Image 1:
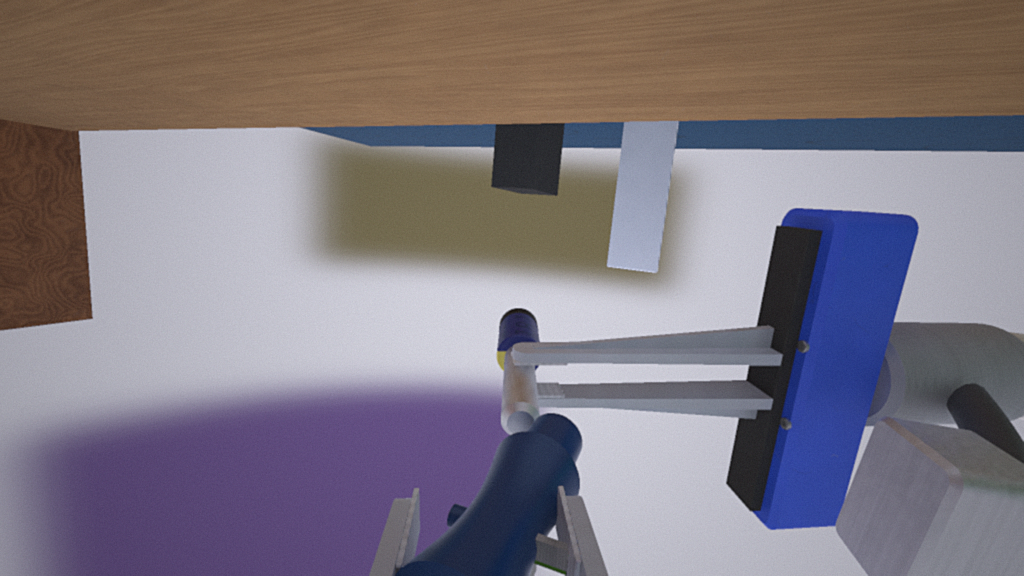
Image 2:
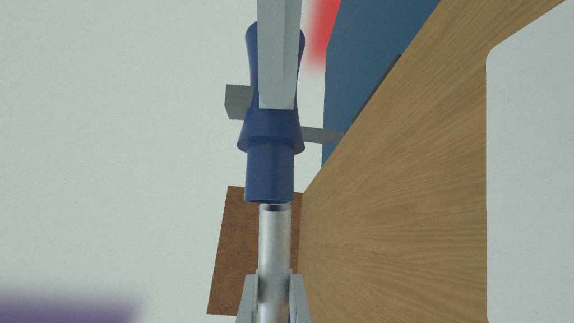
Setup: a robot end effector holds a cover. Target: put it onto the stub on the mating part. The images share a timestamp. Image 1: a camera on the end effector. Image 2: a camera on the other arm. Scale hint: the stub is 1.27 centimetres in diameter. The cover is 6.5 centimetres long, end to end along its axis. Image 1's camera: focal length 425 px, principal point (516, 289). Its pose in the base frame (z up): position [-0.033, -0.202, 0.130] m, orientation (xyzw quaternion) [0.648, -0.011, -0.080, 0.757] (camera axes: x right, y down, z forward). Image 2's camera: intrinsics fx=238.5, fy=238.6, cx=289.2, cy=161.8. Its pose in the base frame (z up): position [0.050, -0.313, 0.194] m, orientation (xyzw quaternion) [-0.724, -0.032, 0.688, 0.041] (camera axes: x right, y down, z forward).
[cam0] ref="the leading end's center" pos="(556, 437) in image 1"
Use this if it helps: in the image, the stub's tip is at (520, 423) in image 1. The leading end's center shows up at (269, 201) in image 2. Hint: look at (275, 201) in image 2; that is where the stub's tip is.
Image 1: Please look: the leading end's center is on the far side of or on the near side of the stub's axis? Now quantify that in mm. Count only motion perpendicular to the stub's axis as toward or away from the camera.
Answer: 4 mm to the far side

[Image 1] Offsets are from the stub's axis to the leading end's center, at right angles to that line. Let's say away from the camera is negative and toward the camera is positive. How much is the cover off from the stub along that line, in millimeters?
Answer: -4 mm

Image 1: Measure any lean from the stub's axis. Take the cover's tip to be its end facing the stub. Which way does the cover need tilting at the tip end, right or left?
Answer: Left
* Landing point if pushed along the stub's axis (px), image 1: (555, 431)

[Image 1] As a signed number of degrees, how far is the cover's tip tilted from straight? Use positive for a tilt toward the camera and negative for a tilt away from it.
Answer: -5°

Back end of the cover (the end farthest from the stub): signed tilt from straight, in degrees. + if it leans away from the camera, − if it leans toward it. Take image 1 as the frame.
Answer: -5°
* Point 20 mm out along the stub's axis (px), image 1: (521, 463)
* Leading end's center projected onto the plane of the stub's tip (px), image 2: (268, 210)
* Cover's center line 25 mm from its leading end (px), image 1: (527, 486)

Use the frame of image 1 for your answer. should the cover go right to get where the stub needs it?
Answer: no

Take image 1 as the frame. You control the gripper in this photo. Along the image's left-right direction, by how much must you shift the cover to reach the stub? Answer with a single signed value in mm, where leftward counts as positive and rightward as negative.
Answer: +11 mm
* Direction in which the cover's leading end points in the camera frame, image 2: [-0.02, 0.97, -0.25]
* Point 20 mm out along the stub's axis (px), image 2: (276, 150)
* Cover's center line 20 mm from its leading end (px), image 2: (271, 146)
